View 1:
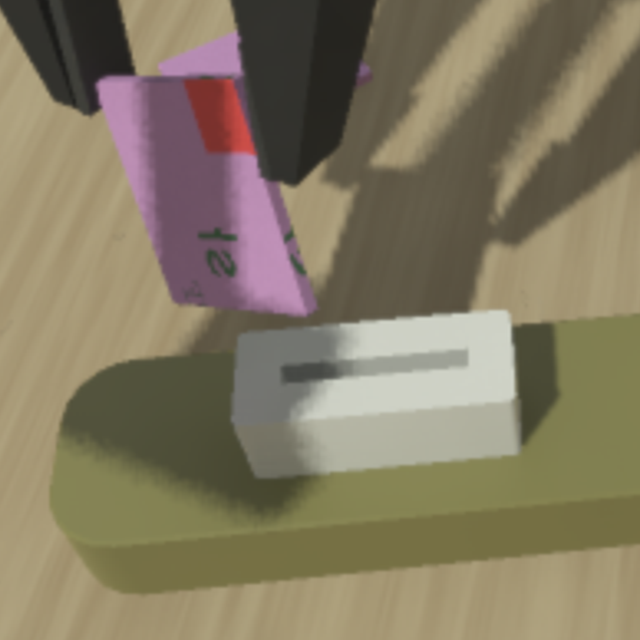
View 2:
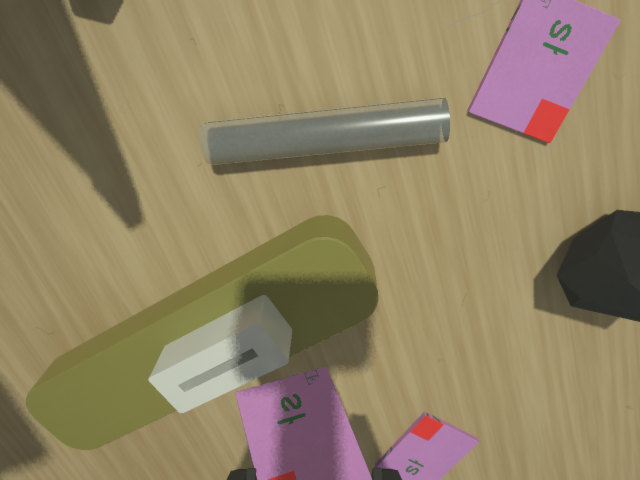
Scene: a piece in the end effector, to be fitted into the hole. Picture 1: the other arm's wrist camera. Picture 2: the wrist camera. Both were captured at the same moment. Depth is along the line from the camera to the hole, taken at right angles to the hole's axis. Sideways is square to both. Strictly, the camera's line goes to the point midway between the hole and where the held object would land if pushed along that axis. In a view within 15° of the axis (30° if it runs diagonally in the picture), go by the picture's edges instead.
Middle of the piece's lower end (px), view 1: [243, 306]
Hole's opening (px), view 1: [374, 366]
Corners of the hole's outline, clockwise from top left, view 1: [280, 365], [467, 348], [468, 366], [279, 384]
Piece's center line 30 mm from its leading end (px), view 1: [171, 93]
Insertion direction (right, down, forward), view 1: [0.00, 0.61, 0.79]
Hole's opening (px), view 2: [217, 370]
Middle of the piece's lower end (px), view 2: [282, 380]
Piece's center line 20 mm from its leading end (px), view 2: [306, 456]
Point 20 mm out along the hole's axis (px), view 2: [199, 429]
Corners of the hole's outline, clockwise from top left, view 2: [177, 385], [252, 348], [258, 356], [184, 392]
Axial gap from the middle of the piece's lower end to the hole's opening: 6 mm
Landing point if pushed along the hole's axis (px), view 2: [283, 366]
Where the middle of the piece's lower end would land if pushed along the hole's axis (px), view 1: [252, 330]
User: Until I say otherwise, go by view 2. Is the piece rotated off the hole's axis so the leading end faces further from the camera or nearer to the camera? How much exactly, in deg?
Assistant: Nearer, 15 degrees
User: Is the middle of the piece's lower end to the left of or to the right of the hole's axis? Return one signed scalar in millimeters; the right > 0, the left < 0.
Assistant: 17
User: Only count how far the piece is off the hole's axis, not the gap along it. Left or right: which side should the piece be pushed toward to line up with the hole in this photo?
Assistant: left
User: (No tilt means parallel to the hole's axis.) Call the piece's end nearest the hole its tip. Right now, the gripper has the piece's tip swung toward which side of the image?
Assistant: Left
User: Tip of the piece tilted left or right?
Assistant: Left
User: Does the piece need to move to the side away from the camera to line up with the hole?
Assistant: Yes
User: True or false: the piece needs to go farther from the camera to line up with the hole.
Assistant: True
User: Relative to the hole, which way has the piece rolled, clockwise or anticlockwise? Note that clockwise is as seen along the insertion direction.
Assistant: Clockwise
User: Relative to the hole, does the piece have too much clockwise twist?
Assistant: Yes.
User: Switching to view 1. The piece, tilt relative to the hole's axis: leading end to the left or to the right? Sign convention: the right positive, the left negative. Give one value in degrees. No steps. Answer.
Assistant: 0
